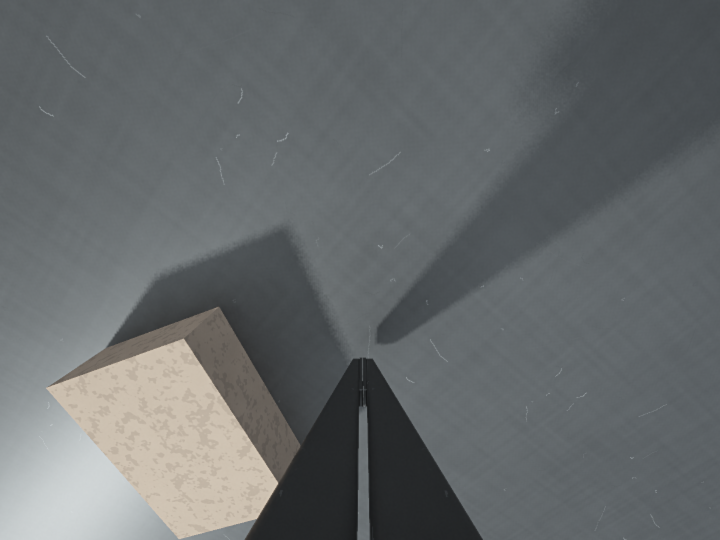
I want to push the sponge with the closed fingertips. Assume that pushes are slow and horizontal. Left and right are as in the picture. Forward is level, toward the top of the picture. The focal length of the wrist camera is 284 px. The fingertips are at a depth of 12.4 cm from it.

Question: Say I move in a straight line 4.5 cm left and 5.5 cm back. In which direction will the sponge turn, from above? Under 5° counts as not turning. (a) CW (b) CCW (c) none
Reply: a
